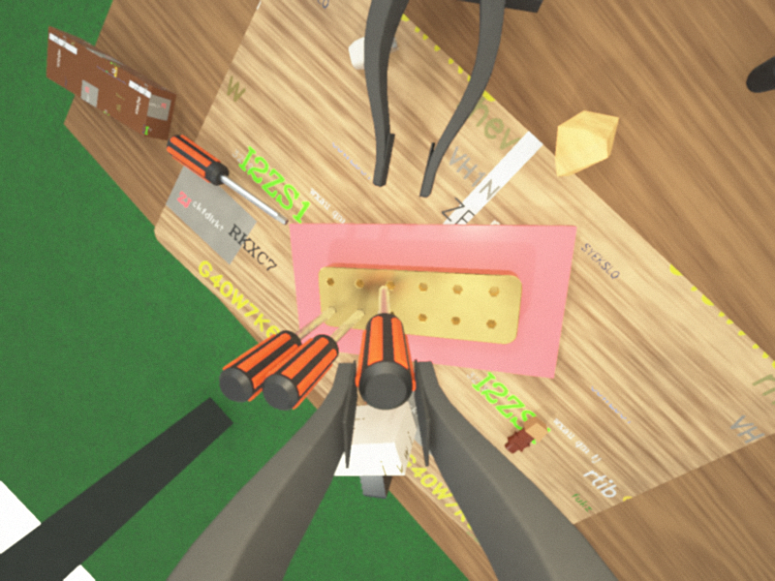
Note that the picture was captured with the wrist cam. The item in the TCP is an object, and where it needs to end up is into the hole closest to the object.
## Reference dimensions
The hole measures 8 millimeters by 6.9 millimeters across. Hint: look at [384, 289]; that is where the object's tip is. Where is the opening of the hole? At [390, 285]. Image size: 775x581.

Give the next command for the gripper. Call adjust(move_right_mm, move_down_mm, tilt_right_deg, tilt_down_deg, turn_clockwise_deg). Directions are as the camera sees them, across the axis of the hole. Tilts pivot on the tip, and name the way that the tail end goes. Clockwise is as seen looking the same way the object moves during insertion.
adjust(0.6, 1.3, -16, 0, -15)
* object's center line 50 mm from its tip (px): [384, 311]
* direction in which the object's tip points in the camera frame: [-0.02, -0.29, 0.96]
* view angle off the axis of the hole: 22°
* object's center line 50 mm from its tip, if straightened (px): [363, 310]
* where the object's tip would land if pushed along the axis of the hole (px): [389, 284]
